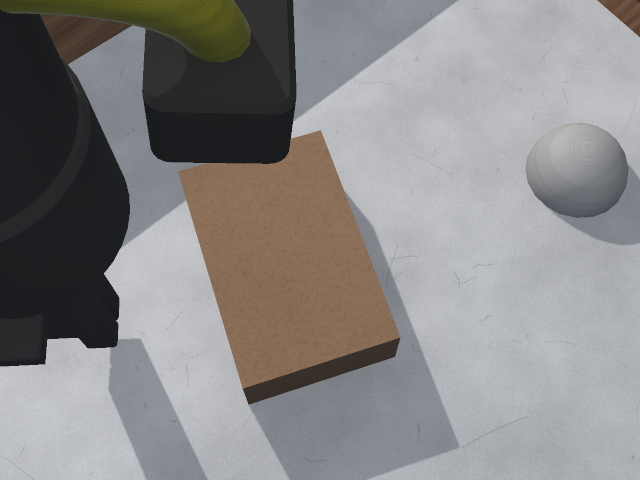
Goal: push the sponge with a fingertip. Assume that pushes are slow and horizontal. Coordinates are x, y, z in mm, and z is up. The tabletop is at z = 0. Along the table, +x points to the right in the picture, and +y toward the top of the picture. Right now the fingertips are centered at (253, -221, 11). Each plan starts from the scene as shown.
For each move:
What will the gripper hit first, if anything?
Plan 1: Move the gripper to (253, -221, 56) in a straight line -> Nothing
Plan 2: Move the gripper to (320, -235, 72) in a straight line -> Nothing
